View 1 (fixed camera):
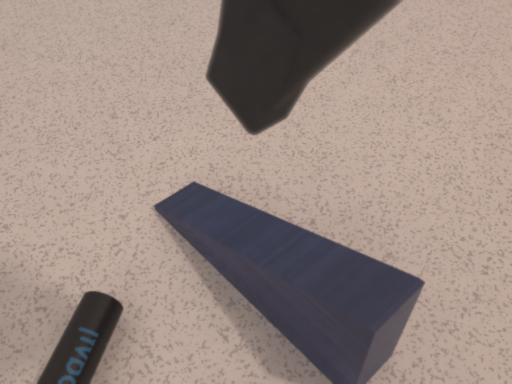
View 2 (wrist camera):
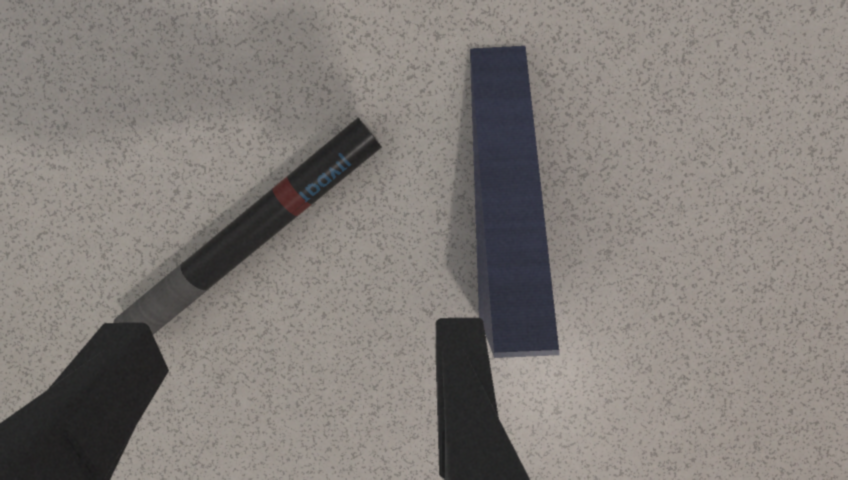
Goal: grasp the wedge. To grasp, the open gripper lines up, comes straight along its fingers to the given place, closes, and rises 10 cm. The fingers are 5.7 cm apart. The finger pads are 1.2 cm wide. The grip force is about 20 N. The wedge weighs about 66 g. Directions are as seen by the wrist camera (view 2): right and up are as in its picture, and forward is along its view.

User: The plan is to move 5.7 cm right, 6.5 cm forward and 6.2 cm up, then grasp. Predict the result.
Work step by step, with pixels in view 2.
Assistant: Open fingertips: (431, 124) and (595, 121)
Their height above the table: 4.4 cm
Way in: clear.
Between the pads: nothing. They close 2.8 cm to the side of it.
Answer: The fingers miss it, and close on air.
